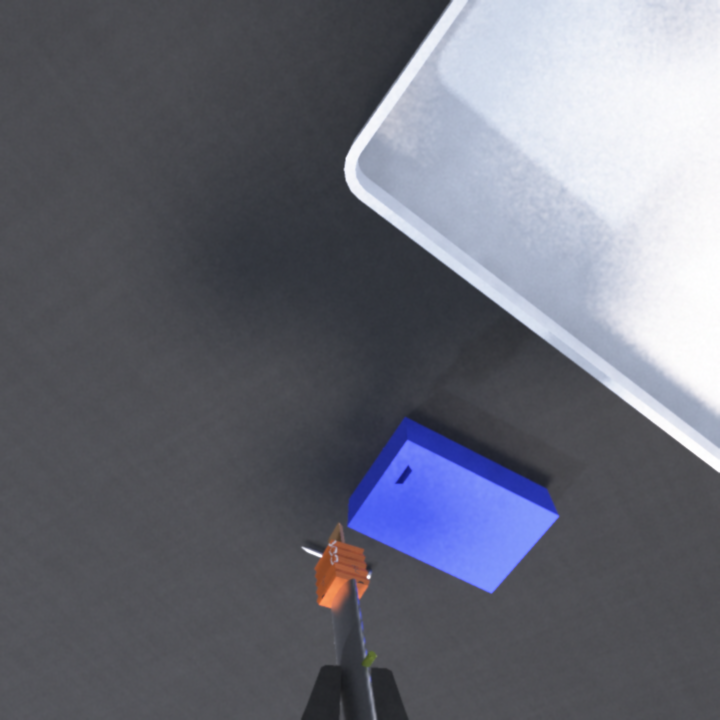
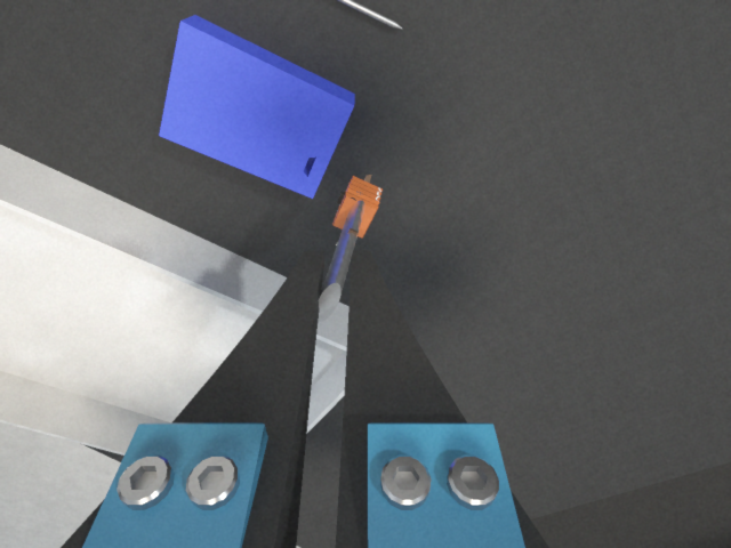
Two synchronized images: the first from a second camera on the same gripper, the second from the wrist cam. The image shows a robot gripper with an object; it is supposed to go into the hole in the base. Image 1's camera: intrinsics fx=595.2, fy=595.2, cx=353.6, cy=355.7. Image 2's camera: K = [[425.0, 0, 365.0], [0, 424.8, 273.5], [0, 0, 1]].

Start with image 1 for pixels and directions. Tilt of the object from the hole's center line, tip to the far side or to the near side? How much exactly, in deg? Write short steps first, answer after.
If it were straight, the object would be seen about 40° from end-on
It's seen about 42° from end-on
Its rear end leans 42 - 40 = 2° to the far side, so its tip points to the near side
Final answer: Near side, 2°
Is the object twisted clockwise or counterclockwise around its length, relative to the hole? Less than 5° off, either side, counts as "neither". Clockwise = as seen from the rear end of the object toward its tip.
neither
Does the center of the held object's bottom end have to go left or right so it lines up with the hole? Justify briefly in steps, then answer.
Tip at [335, 531], hole at [404, 475]
Gap along the axis ≈ 24.1 mm
Pushed straight in, it lands at [339, 482]
Its miss has a component of 64.6 px left
Scale that way ≈ 3.04 px/mm
Offset = 64.6 / 3.04 = 21.2 mm
Final answer: Right
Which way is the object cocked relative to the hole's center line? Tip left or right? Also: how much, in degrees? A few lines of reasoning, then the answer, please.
Tip at [335, 531]
50 mm back along its center line: [355, 689]
If it were straight, that would be at [322, 686]
The difference has a component of 32.6 px right
At about 4.59 px/mm, that's 32.6 / 4.59 = 7.1 mm
Its rear end leans asin(7.1 / 50) = 8° that way, so its tip points left
Final answer: Left, 8°
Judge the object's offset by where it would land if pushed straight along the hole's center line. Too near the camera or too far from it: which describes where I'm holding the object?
Too far from it.
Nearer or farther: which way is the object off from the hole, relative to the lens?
Farther
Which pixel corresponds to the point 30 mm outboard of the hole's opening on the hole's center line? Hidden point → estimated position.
[409, 538]
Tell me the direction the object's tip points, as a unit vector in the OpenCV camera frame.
[-0.11, -0.43, 0.90]
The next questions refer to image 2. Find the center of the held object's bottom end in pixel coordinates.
[365, 182]
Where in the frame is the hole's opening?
[309, 166]
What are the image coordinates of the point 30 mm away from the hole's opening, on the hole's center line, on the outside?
[300, 204]
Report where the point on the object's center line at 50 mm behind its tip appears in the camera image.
[337, 271]
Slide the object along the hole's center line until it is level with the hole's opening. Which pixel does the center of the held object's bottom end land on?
[364, 154]
